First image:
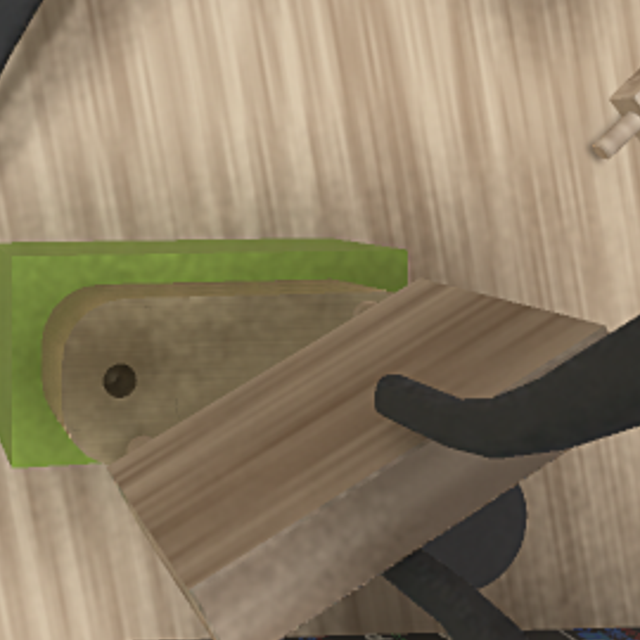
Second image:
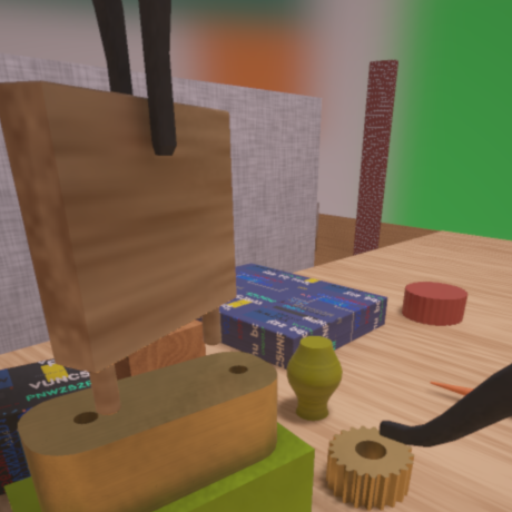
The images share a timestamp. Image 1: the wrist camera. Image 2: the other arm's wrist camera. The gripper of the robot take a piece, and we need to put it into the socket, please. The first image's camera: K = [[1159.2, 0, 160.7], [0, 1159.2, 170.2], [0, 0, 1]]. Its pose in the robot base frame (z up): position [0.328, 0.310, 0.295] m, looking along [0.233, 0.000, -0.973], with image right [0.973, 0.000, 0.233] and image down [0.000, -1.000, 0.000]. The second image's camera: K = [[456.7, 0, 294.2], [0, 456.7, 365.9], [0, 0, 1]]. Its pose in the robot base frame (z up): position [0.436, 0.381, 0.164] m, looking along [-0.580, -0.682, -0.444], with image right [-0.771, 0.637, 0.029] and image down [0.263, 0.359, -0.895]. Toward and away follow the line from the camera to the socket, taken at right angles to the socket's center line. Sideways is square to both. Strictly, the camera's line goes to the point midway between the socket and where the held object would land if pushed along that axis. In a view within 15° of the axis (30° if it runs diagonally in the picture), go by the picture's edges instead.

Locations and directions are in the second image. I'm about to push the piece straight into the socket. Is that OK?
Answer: No. Roll the piece 28 deg clockwise, as seen from its rear end. Then slide it straight in.
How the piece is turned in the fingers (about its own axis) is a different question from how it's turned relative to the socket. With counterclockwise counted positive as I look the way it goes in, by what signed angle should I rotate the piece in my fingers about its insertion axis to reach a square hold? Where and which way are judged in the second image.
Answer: -28°
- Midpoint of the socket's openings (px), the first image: [246, 375]
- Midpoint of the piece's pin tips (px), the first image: [256, 381]
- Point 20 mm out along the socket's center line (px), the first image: [284, 397]
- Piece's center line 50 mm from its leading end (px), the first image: [375, 459]
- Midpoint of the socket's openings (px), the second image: [170, 391]
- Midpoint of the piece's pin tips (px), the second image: [168, 371]
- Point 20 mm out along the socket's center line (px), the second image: [163, 324]
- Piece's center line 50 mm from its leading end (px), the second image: [146, 174]
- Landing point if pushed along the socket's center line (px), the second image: [170, 390]
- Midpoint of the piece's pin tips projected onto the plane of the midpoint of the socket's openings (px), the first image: [245, 375]
